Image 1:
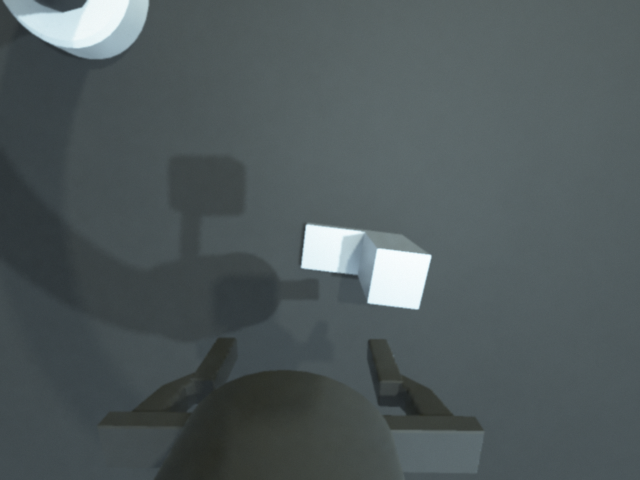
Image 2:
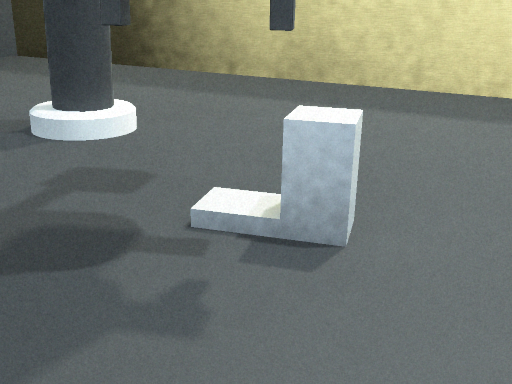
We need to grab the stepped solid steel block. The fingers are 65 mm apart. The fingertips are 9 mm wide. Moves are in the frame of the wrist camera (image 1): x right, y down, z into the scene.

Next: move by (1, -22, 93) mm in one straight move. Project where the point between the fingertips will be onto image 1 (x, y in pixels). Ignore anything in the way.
(310, 277)

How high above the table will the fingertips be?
5 mm

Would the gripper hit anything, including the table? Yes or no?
Yes

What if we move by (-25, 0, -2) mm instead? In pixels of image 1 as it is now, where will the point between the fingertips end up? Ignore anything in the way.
(251, 350)

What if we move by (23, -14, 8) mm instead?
(347, 315)

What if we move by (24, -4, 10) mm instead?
(347, 332)

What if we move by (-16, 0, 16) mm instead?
(275, 336)
